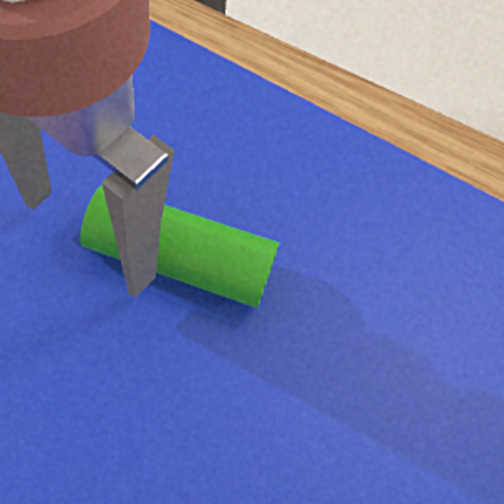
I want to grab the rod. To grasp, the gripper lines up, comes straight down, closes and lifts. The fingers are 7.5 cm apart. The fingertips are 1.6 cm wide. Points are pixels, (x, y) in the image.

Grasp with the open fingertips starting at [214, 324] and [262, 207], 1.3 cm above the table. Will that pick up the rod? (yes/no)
yes
